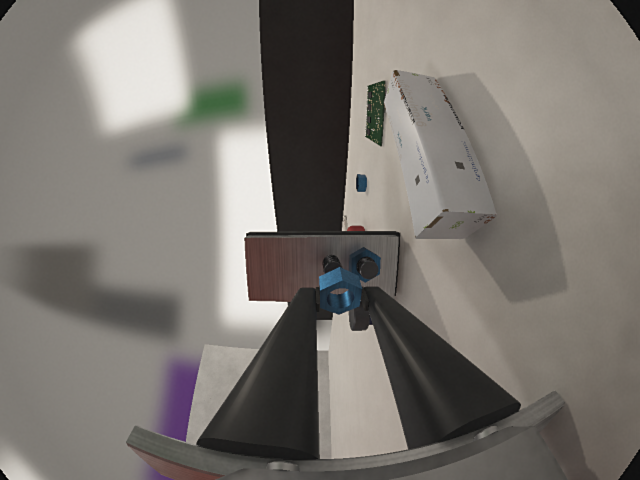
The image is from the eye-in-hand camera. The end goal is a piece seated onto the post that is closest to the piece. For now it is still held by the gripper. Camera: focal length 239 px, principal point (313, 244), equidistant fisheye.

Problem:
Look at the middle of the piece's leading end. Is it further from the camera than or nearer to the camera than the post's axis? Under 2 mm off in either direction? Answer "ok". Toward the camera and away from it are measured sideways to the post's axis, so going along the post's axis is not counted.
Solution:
ok

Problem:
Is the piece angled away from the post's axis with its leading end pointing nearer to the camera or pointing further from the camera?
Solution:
Nearer

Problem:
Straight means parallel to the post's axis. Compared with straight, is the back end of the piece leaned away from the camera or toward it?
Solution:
Away from the camera
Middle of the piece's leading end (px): (338, 284)
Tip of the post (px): (333, 271)
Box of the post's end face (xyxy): [323, 261, 343, 280]
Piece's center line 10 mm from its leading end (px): (340, 298)
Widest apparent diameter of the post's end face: 19 px
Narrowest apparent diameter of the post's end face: 18 px
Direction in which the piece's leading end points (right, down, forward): [-0.02, -0.51, 0.86]
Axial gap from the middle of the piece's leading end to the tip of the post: 2.46 cm
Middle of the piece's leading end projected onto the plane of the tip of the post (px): (334, 271)
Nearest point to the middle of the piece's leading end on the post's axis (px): (337, 284)
